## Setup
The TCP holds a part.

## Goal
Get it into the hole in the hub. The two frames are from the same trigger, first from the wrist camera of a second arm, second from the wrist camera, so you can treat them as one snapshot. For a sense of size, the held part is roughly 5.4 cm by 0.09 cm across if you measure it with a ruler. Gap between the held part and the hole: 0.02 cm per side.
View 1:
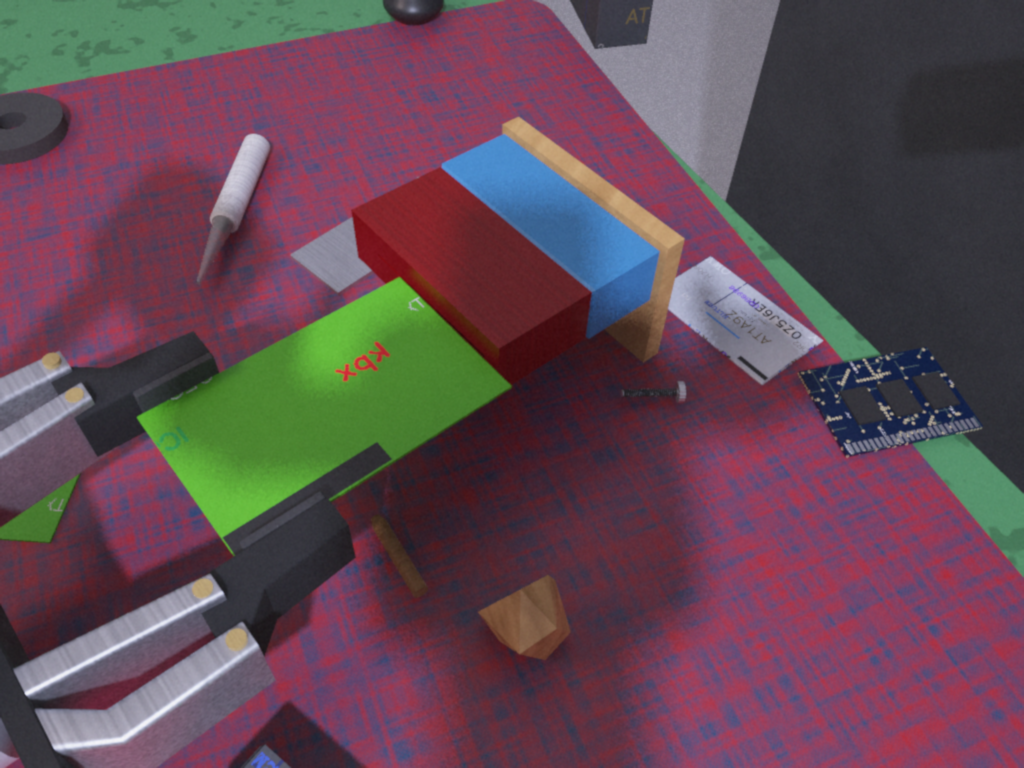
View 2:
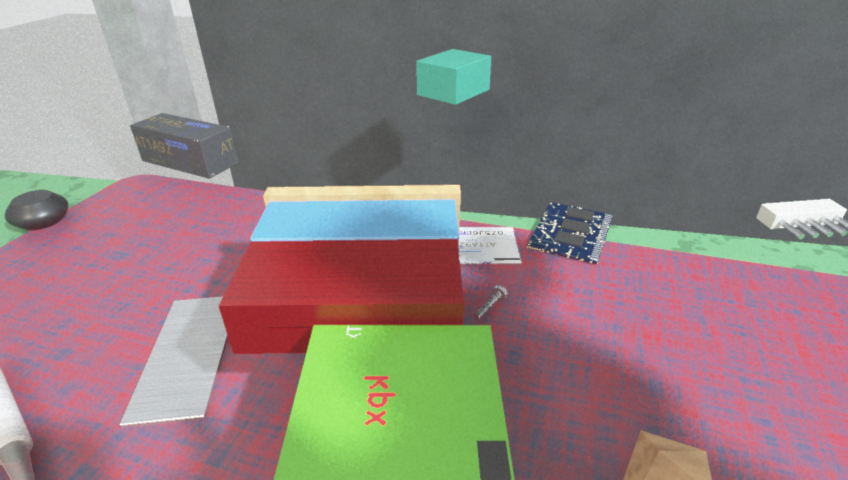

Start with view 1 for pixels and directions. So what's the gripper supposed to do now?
Move the part 10.4 mm toward the top of the picture and 10.5 mm further from the camera. Then slide it straight in.
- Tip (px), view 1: [453, 329]
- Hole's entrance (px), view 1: [428, 303]
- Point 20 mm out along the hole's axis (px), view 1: [374, 333]
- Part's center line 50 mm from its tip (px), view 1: [306, 414]
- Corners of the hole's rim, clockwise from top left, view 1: [379, 255], [482, 353], [482, 355], [380, 258]
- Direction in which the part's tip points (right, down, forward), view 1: [0.77, -0.49, 0.41]
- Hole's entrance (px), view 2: [355, 327]
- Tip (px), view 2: [402, 326]
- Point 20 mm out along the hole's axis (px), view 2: [347, 377]
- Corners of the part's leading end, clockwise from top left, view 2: [318, 325], [485, 325], [485, 327], [318, 327]
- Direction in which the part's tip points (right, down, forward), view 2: [0.00, -0.55, 0.83]
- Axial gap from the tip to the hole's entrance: 1.8 mm
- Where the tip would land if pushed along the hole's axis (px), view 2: [402, 322]
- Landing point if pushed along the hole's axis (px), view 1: [458, 327]
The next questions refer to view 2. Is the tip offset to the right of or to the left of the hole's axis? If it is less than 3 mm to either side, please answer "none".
Right
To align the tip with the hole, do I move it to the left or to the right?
Left
